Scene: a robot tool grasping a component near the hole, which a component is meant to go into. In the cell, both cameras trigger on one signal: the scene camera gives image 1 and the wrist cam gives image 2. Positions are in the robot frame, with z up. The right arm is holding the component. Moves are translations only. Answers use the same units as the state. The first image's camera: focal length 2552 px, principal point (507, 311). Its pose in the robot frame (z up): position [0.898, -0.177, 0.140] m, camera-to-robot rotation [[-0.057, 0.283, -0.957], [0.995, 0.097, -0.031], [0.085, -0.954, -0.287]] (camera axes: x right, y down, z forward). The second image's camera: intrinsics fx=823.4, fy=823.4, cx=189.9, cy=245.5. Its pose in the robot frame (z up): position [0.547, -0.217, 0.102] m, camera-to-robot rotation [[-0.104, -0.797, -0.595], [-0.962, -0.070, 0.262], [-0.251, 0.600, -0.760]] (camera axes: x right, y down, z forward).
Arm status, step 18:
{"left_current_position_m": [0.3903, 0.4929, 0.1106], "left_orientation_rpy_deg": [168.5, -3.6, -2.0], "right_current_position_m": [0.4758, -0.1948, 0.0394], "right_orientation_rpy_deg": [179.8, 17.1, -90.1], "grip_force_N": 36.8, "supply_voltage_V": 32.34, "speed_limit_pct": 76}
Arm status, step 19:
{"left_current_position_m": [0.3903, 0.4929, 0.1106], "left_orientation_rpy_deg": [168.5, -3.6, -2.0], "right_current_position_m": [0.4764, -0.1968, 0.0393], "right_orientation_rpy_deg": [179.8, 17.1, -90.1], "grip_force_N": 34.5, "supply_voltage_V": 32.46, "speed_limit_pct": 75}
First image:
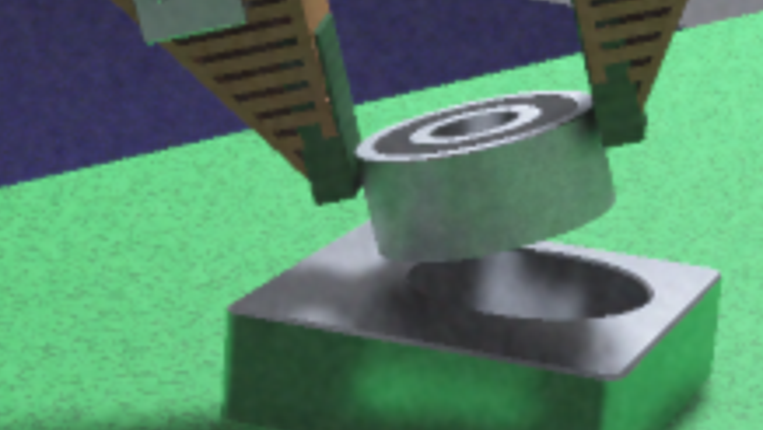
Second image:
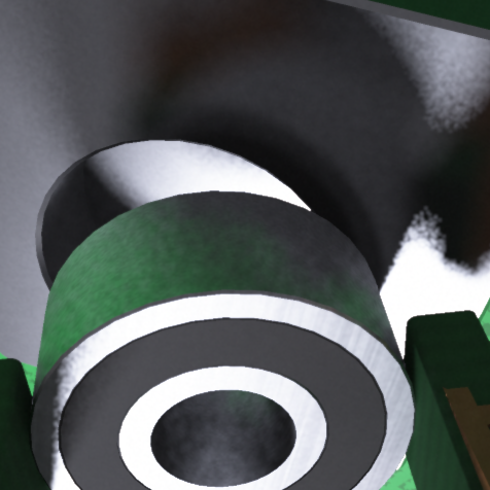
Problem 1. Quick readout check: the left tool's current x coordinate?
0.3903
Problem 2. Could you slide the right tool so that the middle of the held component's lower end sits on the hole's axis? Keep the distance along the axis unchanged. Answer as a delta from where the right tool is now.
[0.0001, 0.0063, 0.0000]
